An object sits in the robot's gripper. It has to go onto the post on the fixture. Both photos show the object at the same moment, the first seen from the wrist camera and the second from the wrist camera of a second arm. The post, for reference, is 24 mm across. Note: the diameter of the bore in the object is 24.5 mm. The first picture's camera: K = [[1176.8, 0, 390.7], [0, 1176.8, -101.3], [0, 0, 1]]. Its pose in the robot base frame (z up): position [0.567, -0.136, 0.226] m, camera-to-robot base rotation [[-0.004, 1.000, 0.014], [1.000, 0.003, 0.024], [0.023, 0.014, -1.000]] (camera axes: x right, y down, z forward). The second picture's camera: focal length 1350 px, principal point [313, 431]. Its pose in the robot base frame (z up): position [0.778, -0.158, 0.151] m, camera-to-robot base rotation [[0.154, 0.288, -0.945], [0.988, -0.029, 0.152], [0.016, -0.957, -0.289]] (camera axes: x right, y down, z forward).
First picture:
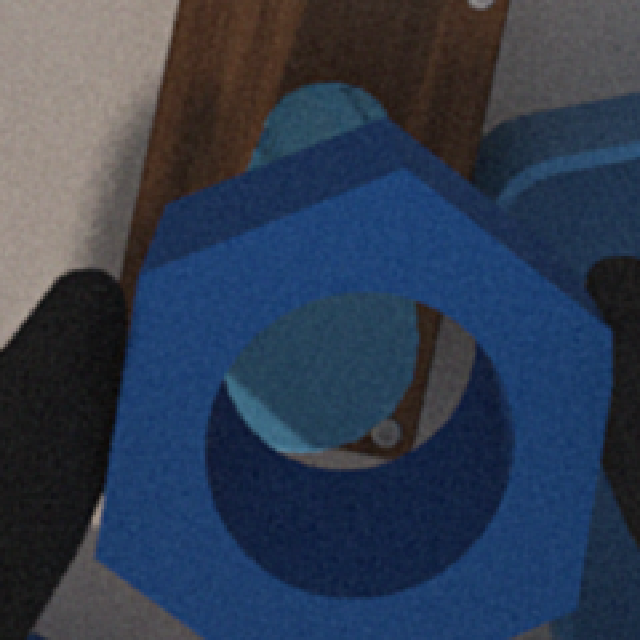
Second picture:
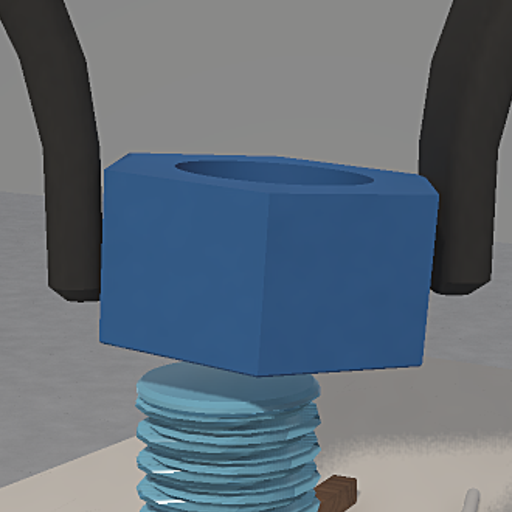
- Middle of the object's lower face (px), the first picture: [349, 343]
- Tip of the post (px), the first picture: [302, 342]
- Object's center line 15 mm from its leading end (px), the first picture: [357, 414]
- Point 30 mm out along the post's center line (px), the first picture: [282, 498]
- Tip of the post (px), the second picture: [228, 378]
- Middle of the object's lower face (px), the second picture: [263, 335]
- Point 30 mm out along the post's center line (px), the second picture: [227, 135]
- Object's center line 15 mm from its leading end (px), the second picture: [271, 216]
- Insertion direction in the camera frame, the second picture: [-0.02, 0.96, 0.29]
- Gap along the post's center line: 5.1 mm
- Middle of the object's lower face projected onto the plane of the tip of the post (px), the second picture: [263, 374]
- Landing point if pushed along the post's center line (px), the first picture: [349, 323]
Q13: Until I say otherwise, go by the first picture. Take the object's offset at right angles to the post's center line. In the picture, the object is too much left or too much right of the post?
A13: Too much right
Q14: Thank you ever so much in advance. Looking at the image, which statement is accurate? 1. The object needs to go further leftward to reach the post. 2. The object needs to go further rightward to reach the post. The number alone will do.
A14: 1
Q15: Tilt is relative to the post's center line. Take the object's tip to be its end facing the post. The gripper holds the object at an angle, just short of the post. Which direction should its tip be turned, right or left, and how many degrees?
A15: Right, 3 degrees
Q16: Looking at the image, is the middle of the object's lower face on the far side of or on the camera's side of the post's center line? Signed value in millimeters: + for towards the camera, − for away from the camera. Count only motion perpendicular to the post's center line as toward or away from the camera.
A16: 2.2
